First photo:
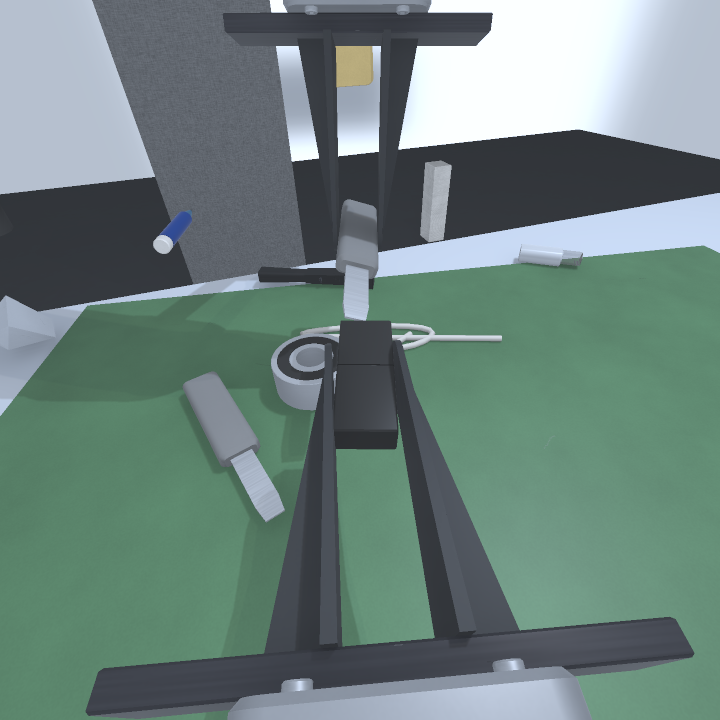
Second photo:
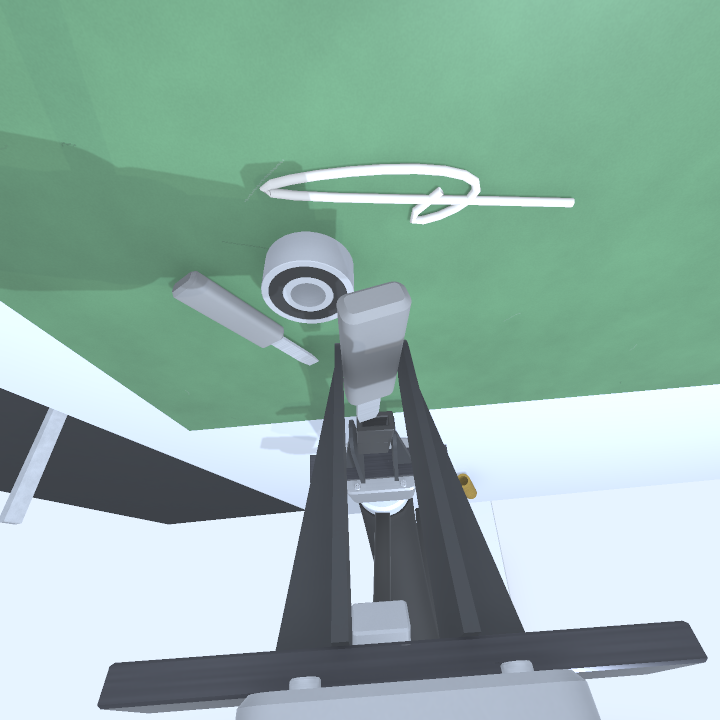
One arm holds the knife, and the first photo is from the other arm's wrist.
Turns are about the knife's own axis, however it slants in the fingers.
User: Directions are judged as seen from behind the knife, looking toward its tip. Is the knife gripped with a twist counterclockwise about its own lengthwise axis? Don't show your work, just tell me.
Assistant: Yes
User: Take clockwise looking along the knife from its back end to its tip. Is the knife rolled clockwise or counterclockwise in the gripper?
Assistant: Counterclockwise
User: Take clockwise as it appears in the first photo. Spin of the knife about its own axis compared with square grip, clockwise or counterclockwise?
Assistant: Clockwise
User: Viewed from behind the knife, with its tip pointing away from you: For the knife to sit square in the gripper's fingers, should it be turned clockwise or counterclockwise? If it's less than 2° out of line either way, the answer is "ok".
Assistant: Clockwise
